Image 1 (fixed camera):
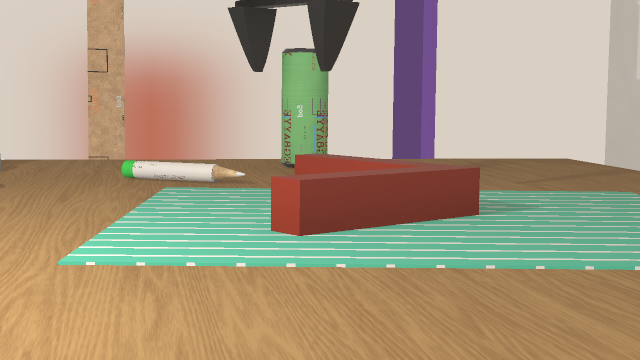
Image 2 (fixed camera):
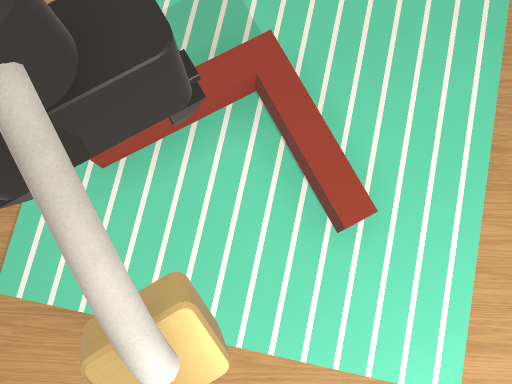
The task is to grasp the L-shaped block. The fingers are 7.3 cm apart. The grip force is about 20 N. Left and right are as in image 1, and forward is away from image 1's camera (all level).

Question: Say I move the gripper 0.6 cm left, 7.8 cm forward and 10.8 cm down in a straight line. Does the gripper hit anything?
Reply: Yes
